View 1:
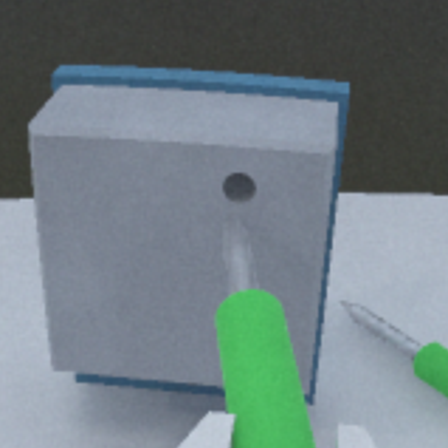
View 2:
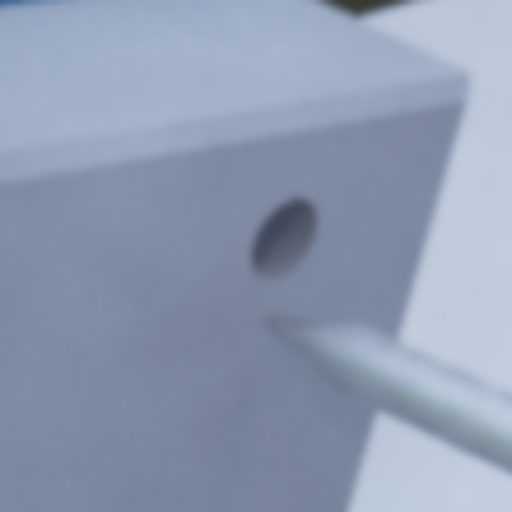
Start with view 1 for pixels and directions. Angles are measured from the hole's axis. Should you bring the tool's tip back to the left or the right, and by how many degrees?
The right, 12°
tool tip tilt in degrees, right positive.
-12
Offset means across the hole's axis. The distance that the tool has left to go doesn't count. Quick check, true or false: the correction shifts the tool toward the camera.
True
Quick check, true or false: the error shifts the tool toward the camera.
False
